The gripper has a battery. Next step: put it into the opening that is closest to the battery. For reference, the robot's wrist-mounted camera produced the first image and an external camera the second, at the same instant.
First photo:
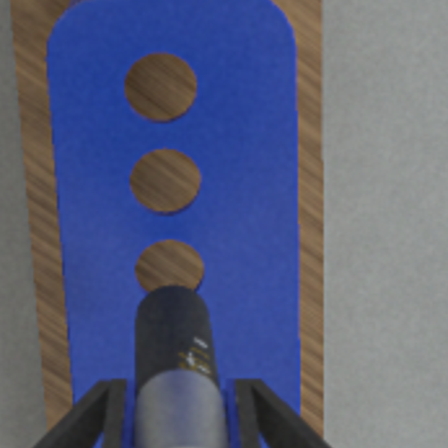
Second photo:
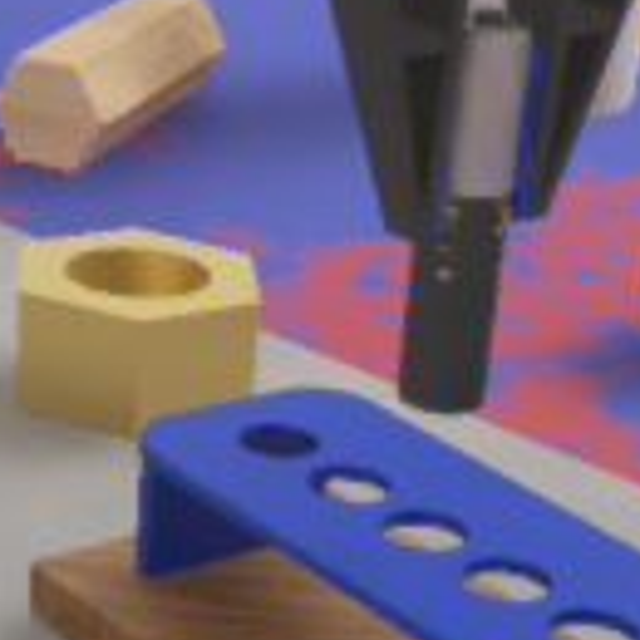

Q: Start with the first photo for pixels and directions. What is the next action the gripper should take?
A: It's lined up and straight, so guide it straight in.
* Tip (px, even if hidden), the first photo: (172, 317)
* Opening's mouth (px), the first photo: (169, 272)
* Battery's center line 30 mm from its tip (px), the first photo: (180, 425)
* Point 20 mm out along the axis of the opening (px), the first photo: (172, 327)
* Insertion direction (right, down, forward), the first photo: [-0.06, -0.30, 0.95]
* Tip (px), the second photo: (439, 399)
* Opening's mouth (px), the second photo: (424, 529)
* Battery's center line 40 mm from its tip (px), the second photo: (481, 59)
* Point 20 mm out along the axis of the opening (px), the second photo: (442, 375)
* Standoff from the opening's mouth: 16.9 mm
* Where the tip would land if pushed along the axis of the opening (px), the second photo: (424, 529)
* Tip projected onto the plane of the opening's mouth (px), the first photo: (169, 272)
